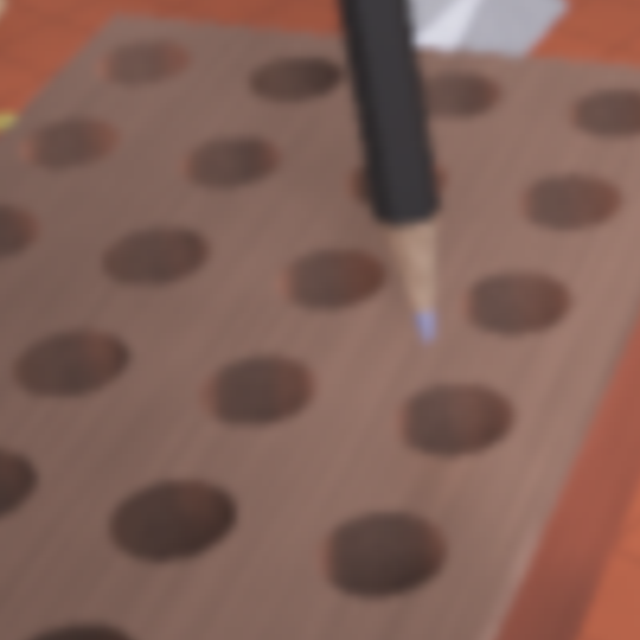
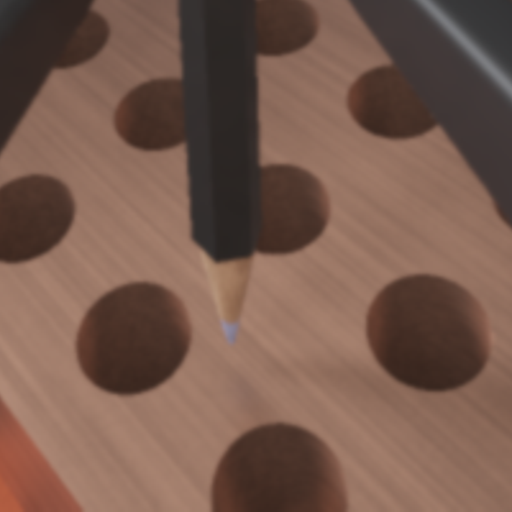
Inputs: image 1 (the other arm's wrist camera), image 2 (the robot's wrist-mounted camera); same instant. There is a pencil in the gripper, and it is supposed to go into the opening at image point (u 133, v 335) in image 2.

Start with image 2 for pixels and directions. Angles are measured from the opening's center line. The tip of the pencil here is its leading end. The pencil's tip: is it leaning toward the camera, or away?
away

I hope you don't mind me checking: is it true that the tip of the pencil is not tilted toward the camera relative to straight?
Yes

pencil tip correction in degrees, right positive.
6

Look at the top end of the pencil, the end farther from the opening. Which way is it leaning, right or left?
Right

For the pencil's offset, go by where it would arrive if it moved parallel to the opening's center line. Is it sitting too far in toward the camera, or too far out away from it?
Too far in toward the camera

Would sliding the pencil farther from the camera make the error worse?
No

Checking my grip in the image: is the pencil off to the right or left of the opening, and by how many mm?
Right, 10.9 mm
